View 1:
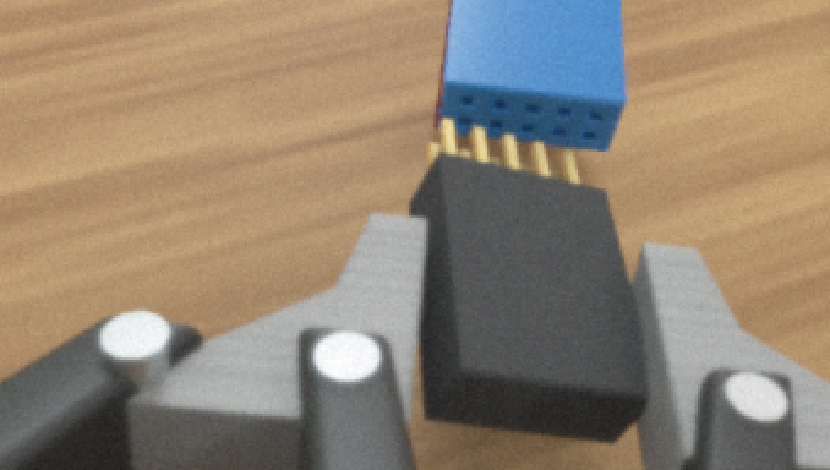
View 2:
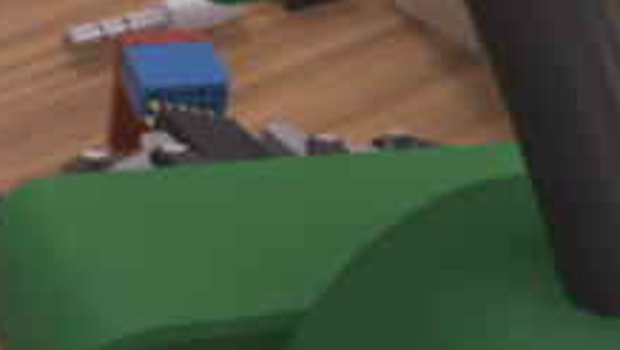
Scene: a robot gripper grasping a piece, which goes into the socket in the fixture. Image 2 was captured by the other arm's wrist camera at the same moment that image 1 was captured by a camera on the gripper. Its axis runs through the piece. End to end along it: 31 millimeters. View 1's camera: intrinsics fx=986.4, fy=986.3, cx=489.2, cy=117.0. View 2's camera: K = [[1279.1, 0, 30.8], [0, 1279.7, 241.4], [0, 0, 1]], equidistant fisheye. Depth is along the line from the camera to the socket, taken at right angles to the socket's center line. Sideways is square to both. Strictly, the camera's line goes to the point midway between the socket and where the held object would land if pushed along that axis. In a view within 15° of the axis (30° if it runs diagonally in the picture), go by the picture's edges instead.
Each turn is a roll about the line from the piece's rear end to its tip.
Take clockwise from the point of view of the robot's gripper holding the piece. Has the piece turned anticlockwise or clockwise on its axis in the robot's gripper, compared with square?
clockwise

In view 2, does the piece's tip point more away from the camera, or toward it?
away

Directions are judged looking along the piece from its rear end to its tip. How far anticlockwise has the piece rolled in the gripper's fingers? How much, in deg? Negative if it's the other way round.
-17.1

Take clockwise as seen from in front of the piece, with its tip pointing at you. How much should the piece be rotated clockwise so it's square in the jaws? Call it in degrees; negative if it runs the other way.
17.1
